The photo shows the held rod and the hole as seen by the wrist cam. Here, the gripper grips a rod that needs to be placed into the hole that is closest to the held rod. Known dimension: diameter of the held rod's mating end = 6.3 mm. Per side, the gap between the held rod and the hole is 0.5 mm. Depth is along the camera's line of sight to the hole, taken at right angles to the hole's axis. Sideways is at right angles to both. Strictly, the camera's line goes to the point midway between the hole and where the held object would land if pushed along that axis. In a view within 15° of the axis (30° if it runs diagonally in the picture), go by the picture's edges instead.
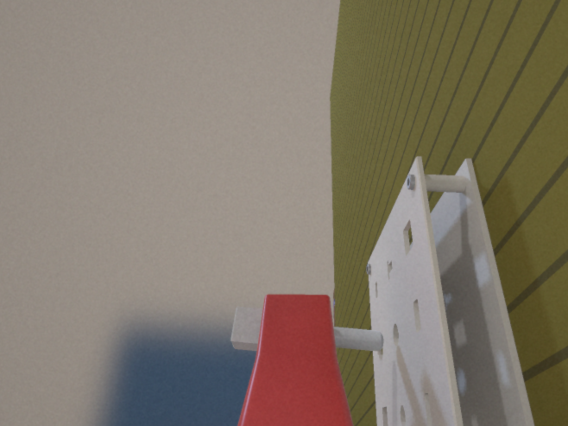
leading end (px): (382, 341)
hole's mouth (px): (395, 335)
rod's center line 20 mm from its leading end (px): (322, 335)
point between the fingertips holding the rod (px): (296, 325)
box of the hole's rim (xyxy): [393, 323, 398, 347]
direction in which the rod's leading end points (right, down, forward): [1.00, 0.09, 0.00]
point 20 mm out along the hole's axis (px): (334, 332)
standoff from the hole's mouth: 4 mm
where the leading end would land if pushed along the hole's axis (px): (394, 341)
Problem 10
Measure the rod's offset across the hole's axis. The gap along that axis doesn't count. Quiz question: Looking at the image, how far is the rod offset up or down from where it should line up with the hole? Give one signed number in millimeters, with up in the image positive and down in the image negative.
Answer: -2 mm
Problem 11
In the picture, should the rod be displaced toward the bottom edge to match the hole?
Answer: No
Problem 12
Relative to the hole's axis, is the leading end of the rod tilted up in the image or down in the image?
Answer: down
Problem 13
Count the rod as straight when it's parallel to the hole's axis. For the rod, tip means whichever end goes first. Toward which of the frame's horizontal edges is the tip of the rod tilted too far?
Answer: Toward the bottom edge
